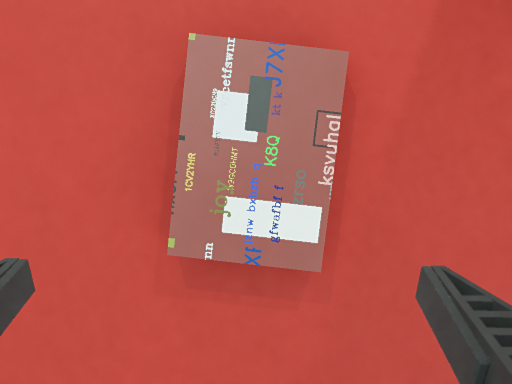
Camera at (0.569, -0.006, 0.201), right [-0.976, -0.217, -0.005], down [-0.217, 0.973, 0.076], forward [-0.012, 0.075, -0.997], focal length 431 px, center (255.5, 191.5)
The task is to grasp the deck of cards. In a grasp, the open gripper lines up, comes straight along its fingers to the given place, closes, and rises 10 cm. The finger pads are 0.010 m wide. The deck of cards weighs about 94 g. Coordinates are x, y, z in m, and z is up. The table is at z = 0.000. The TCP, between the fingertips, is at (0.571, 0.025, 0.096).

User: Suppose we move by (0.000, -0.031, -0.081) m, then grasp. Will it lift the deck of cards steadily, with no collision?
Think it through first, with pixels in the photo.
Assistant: Open fingertips: (144, 155) and (366, 159)
Their height above the table: 0.015 m
Way in: clear.
The fingers overlap it by 0.006 m from their tips.
Width at the pads: 0.067 m
Once gripped, the pads press on it about 5° from head-on.
Weight: about 94 g
Center of mass: (256, 155)
The pads can hold that.
Answer: Yes.
